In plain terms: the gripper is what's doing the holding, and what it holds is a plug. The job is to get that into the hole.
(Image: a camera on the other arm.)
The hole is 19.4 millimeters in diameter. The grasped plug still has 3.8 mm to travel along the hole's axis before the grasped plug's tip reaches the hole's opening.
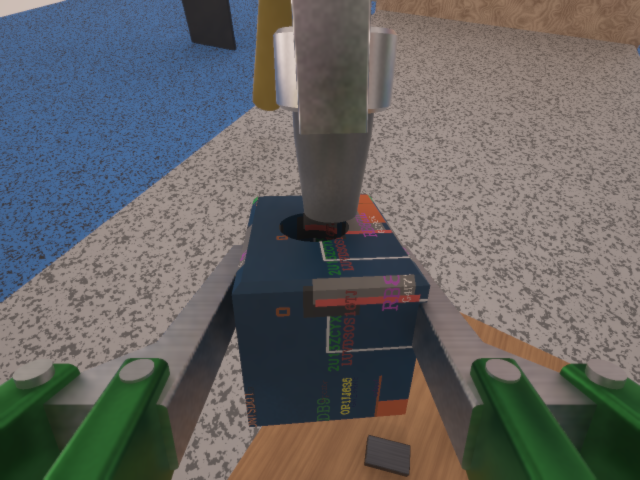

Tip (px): [330, 211]
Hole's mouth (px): [314, 225]
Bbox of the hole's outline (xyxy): [279, 212, 349, 241]
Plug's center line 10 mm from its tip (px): [331, 176]
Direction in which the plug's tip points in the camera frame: [-0.01, 0.88, 0.47]
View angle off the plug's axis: 67°
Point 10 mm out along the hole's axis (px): [314, 191]
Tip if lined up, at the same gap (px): [314, 212]
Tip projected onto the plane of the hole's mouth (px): [330, 224]
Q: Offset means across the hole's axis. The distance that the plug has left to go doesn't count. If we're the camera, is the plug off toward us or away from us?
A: away from us
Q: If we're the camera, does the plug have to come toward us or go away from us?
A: toward us
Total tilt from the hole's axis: 1°
